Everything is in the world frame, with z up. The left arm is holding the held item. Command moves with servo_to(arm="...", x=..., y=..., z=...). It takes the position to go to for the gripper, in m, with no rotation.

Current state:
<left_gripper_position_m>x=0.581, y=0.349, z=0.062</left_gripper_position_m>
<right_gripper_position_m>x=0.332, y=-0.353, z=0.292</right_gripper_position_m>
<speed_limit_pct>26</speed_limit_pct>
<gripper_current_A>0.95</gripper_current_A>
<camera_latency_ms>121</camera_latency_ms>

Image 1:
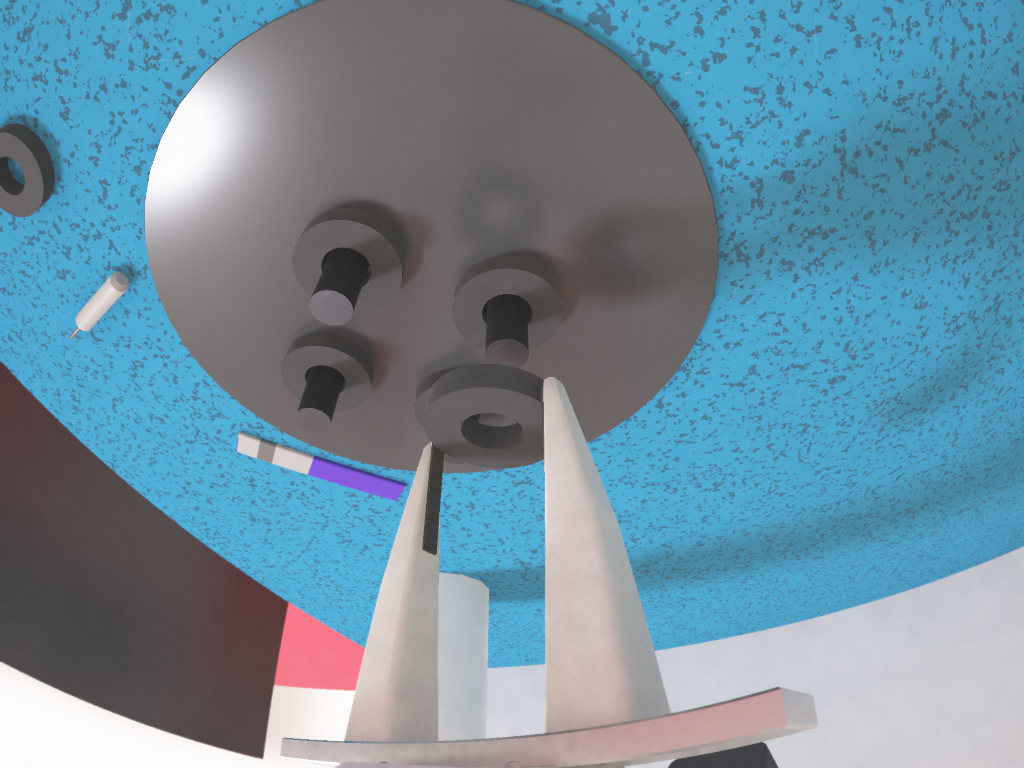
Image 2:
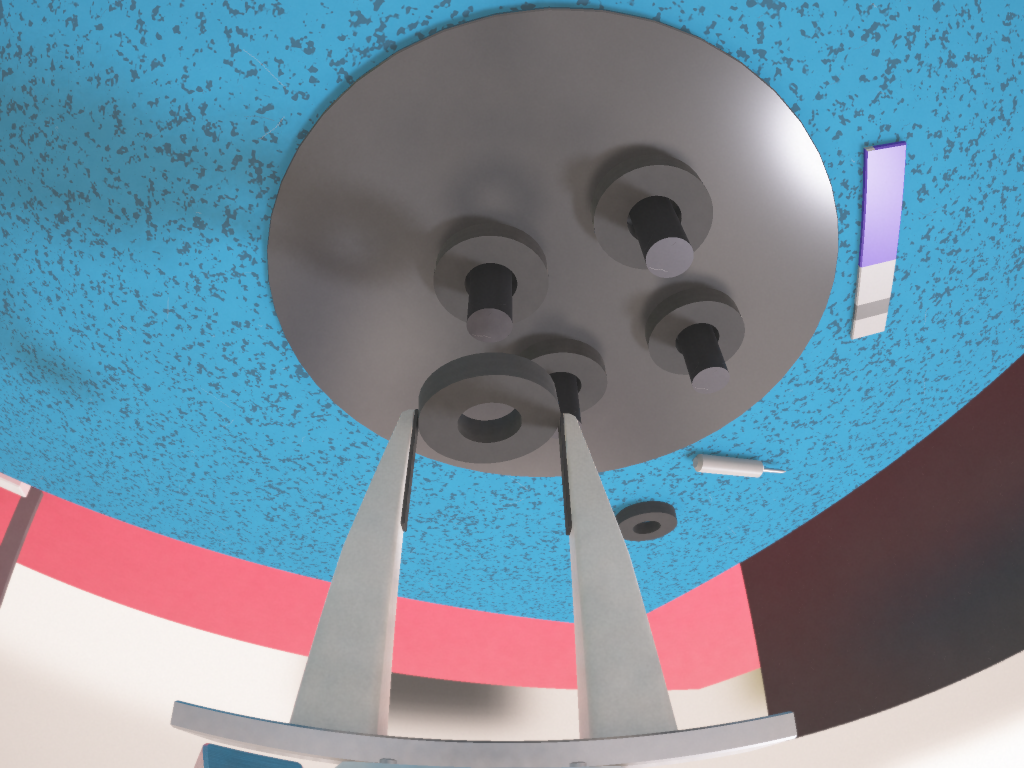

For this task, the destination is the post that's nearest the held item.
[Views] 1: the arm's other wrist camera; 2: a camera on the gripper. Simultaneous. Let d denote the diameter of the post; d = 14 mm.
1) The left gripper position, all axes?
x=0.581, y=0.349, z=0.062
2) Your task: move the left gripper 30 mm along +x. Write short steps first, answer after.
Now at x=0.581, y=0.349, z=0.062
Move by x=0.030, y=0.000, z=0.000
x: 0.581 + 0.030 = 0.611
y: 0.349 + 0.000 = 0.349
z: 0.062 + 0.000 = 0.062
So: servo_to(arm="left", x=0.611, y=0.349, z=0.062)
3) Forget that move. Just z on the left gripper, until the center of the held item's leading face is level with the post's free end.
servo_to(arm="left", x=0.581, y=0.349, z=0.036)
